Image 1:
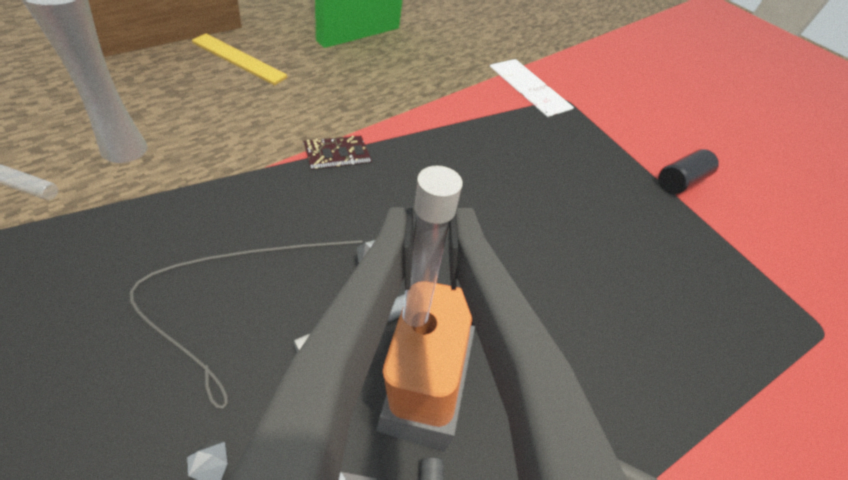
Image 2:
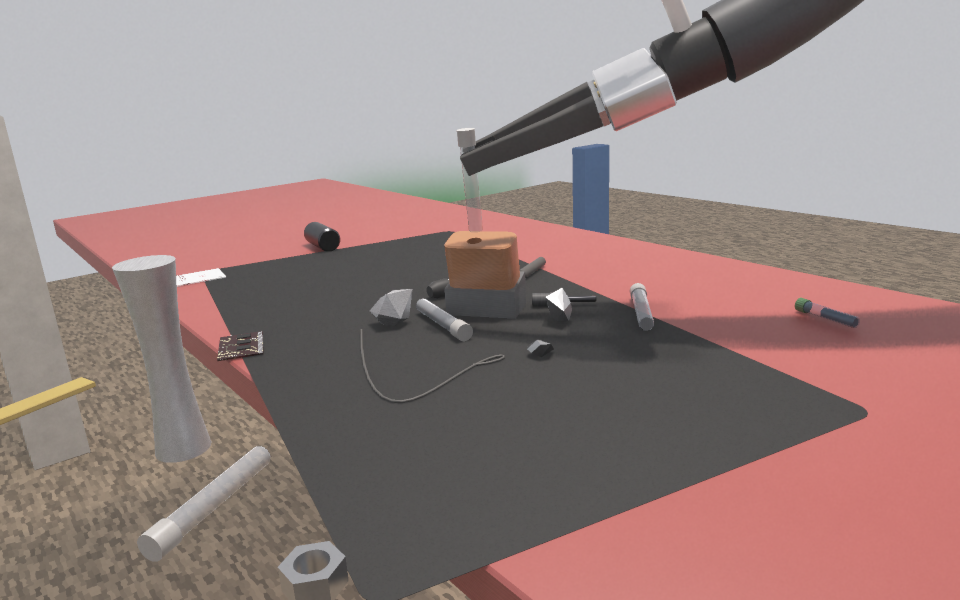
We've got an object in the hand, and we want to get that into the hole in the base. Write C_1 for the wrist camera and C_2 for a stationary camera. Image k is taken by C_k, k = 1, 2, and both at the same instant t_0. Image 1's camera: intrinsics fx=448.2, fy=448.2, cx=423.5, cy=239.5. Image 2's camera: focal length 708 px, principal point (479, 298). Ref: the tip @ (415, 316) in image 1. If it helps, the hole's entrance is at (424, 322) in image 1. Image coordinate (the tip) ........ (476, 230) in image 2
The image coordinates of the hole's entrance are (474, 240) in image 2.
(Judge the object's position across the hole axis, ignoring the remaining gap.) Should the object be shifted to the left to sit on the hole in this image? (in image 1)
No
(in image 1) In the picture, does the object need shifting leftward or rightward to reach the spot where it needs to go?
It needs shifting rightward.
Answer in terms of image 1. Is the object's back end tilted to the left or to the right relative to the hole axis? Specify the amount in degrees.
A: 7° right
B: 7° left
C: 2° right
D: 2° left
A
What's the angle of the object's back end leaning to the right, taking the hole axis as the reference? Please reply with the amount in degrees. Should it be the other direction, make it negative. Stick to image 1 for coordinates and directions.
7
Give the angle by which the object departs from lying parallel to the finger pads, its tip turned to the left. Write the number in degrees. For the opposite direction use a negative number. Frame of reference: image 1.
7
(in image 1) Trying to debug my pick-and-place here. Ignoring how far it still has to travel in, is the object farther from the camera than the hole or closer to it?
Closer
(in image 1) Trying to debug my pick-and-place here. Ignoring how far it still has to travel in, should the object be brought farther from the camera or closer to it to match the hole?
Farther
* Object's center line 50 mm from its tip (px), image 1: (427, 251)
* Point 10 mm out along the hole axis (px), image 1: (424, 312)
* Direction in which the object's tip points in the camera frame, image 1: [-0.11, 0.65, 0.75]
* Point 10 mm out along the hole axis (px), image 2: (473, 230)
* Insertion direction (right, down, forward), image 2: [0.10, 0.88, 0.47]
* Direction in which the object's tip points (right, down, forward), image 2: [0.10, 0.93, 0.36]
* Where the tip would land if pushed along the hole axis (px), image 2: (477, 242)
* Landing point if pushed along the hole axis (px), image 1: (415, 328)
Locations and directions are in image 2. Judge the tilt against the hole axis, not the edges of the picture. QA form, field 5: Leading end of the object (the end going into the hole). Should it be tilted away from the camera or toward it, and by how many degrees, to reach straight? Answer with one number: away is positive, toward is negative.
7°
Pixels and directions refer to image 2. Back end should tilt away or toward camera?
toward
